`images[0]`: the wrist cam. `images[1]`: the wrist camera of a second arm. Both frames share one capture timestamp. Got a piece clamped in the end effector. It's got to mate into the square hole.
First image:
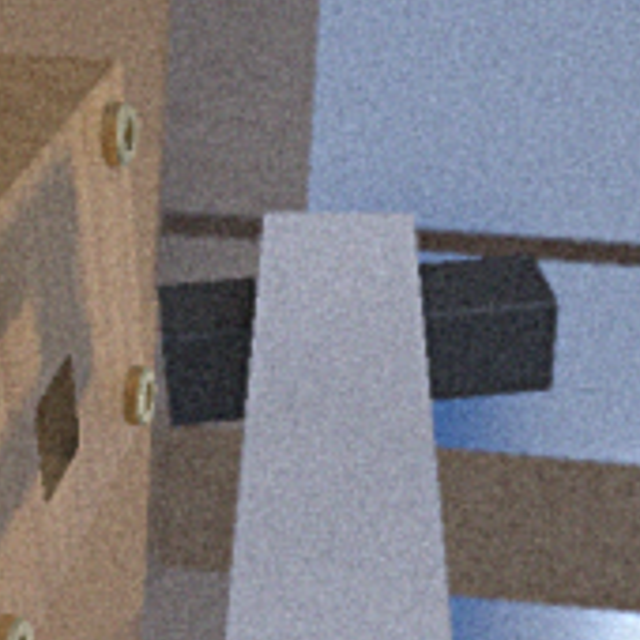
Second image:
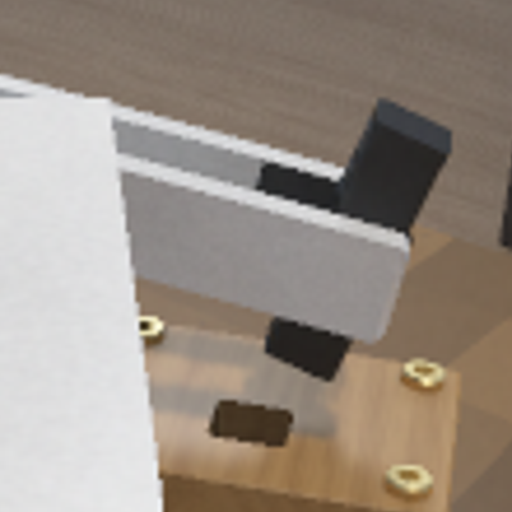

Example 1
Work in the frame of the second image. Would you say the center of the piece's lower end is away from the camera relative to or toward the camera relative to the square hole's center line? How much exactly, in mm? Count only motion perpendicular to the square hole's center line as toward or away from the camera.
Away, 5.1 mm
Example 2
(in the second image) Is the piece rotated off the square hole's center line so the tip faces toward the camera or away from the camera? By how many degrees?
0 degrees
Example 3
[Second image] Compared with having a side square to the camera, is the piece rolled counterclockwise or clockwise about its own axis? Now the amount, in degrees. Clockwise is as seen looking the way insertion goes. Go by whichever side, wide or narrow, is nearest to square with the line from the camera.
Unclear from this view: somewhere between 8 degrees clockwise and 21 degrees counterclockwise. I'd look again from closer, or from another side.
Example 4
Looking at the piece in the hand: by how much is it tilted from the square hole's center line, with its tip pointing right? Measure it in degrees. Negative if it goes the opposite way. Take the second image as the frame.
-18
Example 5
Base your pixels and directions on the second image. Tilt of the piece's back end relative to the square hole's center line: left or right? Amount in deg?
Right, 18 degrees
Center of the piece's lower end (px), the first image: (163, 355)
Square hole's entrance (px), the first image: (58, 428)
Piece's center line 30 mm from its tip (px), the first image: (488, 326)
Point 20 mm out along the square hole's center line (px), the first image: (276, 447)
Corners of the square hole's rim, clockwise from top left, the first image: (71, 348), (80, 444), (45, 510), (33, 410)
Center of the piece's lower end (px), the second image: (300, 351)
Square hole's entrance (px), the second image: (251, 423)
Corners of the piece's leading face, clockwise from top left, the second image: (270, 320), (337, 350), (332, 384), (262, 353)
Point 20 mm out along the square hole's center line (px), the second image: (267, 286)
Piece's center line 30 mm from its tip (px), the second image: (397, 159)
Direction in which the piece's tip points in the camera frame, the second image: [-0.33, 0.77, 0.55]
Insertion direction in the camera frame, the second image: [-0.04, 0.85, 0.52]
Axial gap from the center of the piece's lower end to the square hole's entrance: 8.8 mm
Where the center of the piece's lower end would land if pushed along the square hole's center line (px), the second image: (293, 409)
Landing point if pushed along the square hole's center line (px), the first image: (69, 347)
